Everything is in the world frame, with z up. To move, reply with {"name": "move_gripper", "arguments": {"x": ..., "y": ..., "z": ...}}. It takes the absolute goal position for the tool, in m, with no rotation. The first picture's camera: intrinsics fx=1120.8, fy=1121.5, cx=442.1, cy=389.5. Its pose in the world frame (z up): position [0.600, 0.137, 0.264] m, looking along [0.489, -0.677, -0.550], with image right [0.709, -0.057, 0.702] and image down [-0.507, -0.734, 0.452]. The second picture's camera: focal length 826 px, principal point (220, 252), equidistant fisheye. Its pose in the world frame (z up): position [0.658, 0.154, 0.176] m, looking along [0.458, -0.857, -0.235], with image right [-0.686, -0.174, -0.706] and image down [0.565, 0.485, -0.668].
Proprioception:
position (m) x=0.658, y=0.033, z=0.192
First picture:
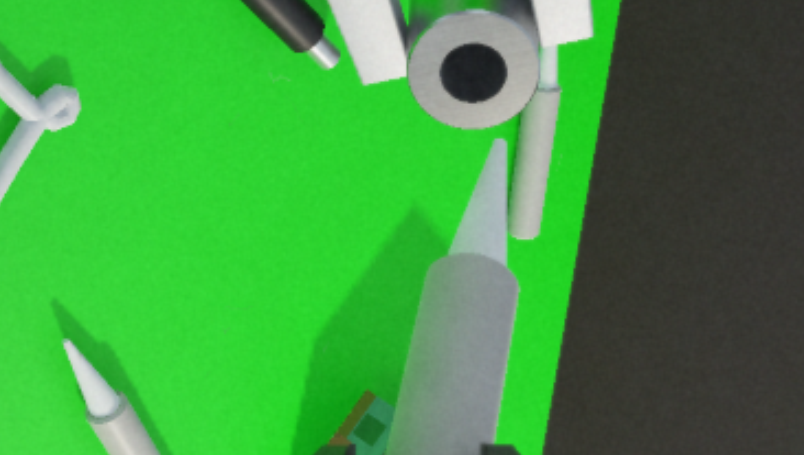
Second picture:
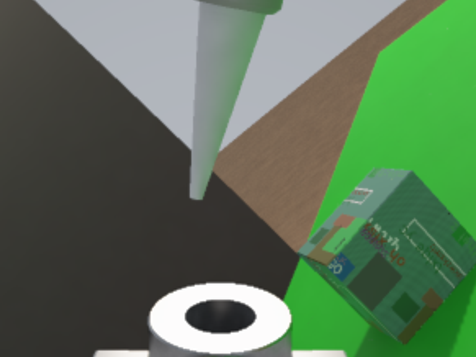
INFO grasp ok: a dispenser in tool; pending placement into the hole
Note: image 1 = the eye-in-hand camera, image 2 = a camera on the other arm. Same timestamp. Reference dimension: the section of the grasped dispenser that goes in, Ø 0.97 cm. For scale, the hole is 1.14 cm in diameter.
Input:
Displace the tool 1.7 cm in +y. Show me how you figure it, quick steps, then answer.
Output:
Now at x=0.658, y=0.033, z=0.192
Move by x=0.000, y=0.017, z=0.000
x: 0.658 + 0.000 = 0.658
y: 0.033 + 0.017 = 0.050
z: 0.192 + 0.000 = 0.192
=> {"name": "move_gripper", "arguments": {"x": 0.658, "y": 0.050, "z": 0.192}}
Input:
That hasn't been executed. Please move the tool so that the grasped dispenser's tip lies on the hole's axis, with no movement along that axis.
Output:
{"name": "move_gripper", "arguments": {"x": 0.655, "y": 0.034, "z": 0.189}}
